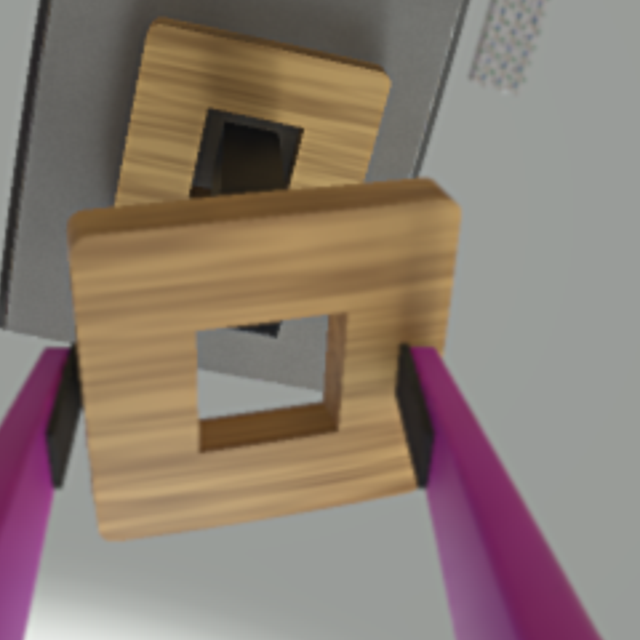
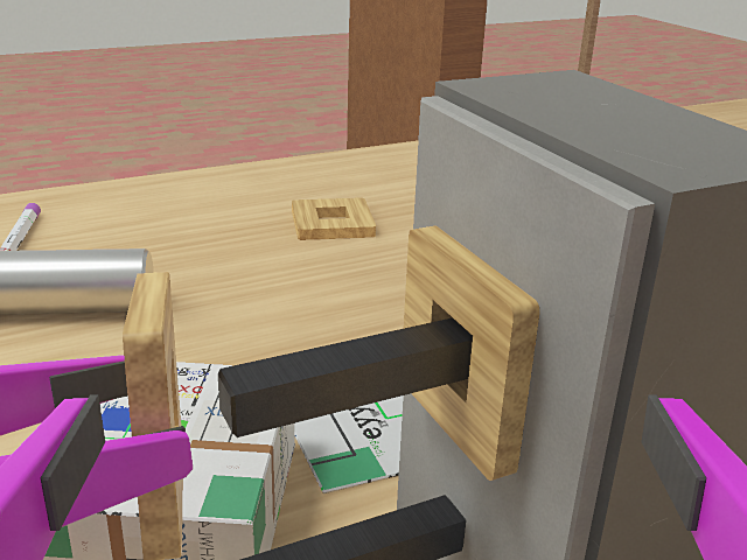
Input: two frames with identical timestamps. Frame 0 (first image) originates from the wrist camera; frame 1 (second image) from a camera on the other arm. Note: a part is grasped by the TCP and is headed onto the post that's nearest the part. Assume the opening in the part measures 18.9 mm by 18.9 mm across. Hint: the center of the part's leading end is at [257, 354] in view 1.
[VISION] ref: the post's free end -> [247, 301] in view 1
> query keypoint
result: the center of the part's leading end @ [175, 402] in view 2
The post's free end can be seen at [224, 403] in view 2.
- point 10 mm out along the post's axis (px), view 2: [178, 414]
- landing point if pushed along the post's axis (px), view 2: [222, 391]
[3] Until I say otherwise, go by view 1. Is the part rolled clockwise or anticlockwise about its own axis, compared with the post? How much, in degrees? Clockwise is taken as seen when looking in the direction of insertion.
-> anticlockwise, 12.4 degrees
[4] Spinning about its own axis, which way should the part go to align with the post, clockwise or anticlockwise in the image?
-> It should go clockwise.
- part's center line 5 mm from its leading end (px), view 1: [267, 375]
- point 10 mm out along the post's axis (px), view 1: [248, 337]
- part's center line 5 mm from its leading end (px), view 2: [150, 404]
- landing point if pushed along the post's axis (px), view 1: [256, 316]
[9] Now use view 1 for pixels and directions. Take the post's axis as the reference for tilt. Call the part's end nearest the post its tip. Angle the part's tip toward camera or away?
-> away
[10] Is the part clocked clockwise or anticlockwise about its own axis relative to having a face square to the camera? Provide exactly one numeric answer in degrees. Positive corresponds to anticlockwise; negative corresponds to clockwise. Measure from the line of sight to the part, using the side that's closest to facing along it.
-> -20.8
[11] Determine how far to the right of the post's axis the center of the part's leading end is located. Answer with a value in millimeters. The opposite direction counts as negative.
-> +1.2
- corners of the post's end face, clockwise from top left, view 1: [221, 265], [288, 278], [272, 336], [207, 323]
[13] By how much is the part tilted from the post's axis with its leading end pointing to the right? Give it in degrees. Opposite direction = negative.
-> -13.5
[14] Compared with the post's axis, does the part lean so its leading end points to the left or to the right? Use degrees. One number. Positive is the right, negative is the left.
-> -13.5
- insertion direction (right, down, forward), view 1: [0.00, -0.39, 0.92]
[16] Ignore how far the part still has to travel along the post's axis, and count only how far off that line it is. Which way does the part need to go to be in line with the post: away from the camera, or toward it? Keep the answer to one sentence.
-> It needs to go toward the camera.
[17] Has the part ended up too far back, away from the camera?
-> Yes
